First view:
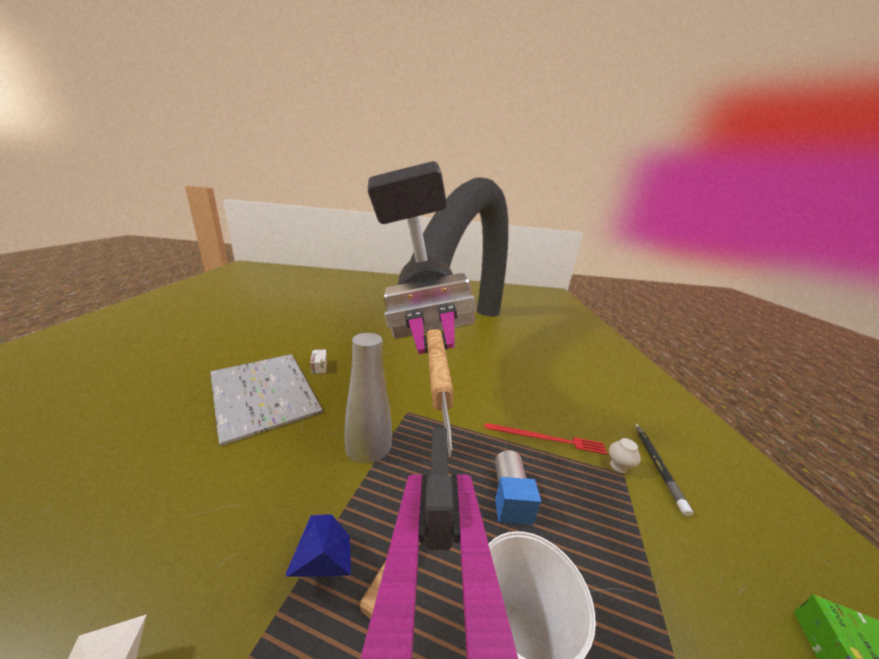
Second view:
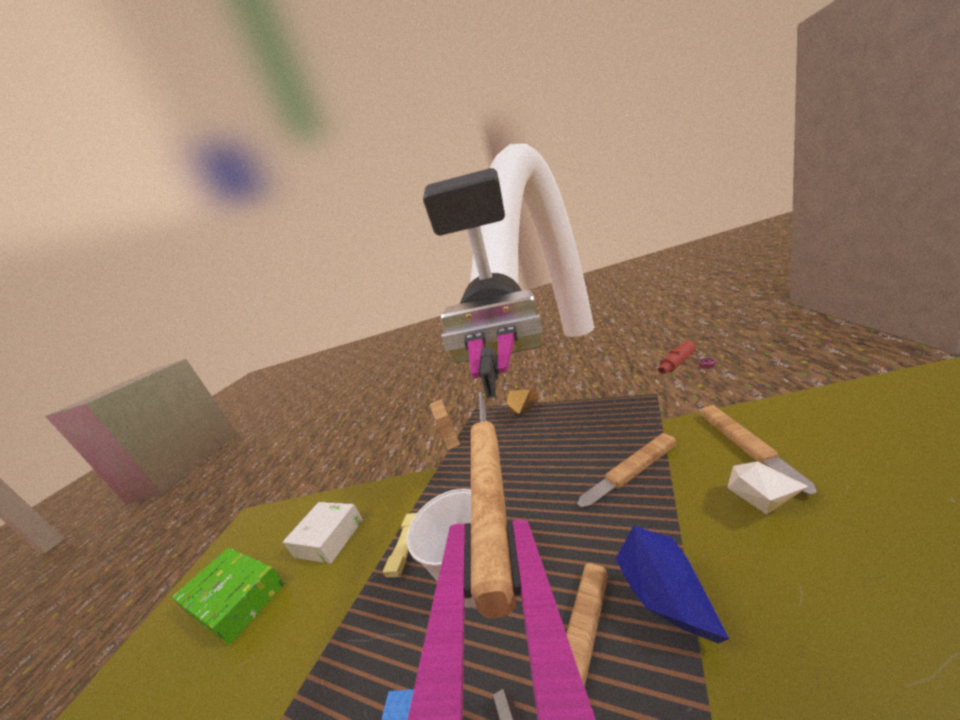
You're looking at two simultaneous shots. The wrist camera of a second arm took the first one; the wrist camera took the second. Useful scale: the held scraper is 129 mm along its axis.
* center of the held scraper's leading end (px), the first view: x=451, y=454
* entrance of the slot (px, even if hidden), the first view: x=439, y=444
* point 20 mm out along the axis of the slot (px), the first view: x=439, y=415
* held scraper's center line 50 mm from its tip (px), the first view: x=442, y=391
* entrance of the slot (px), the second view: x=488, y=385
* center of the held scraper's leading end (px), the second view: x=482, y=395
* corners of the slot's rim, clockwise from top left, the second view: x=483, y=375, x=487, y=374, x=492, y=395, x=488, y=395
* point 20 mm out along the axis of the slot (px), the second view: x=487, y=401
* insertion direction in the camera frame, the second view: [0.05, -0.41, 0.91]
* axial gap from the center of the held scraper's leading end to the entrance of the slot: 0.2 mm
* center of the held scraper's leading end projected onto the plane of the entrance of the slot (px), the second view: x=482, y=395
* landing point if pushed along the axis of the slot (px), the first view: x=451, y=455

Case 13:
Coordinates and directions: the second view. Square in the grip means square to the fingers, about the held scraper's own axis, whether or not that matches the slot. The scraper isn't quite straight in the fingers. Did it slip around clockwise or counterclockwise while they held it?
It slipped around counterclockwise, 10 degrees.

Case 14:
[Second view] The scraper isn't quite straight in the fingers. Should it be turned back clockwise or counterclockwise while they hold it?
It should be turned back clockwise, 10 degrees.

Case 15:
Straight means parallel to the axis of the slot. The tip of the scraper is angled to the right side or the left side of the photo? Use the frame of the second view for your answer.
It is angled to the left side.

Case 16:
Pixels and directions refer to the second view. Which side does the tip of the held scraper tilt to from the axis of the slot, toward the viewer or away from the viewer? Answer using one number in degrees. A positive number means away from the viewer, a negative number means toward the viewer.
+1

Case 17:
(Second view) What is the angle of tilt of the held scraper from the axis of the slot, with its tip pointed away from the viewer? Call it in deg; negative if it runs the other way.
+1

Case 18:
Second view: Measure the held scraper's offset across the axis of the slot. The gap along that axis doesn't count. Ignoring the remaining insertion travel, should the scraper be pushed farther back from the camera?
No.

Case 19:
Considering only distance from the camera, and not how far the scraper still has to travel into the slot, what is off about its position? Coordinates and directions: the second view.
It is too far from the camera

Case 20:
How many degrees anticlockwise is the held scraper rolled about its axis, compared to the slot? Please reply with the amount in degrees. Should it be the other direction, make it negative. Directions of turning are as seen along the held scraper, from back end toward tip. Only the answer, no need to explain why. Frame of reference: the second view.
0

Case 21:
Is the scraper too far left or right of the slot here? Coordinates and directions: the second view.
left

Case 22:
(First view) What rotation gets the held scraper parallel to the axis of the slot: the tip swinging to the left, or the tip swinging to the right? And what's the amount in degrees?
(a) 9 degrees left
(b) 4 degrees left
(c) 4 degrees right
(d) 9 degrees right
b

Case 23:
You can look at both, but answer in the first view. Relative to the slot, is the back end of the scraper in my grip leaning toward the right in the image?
No

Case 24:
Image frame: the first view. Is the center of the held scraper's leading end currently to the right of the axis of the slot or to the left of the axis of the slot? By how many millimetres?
right, 5.3 mm
